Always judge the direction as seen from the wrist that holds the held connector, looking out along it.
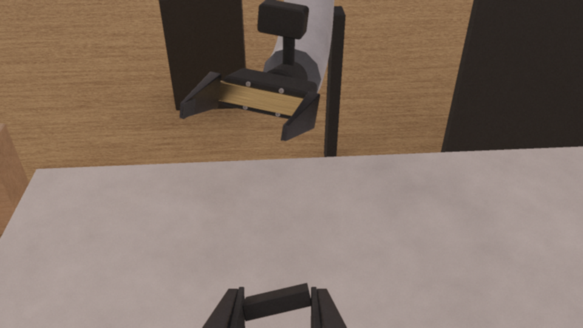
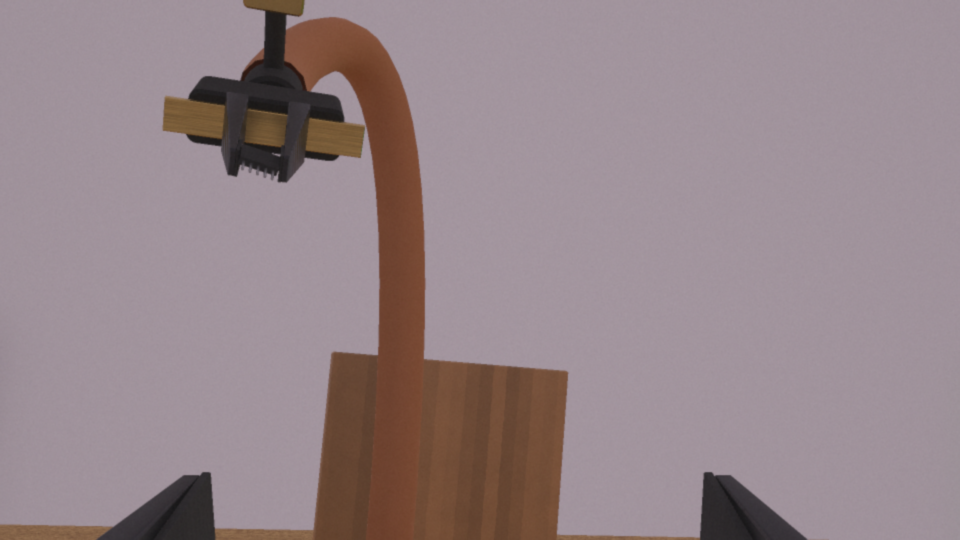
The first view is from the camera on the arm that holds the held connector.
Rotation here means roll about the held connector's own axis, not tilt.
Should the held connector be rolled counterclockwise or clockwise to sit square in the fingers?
clockwise
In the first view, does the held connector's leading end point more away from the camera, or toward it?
away
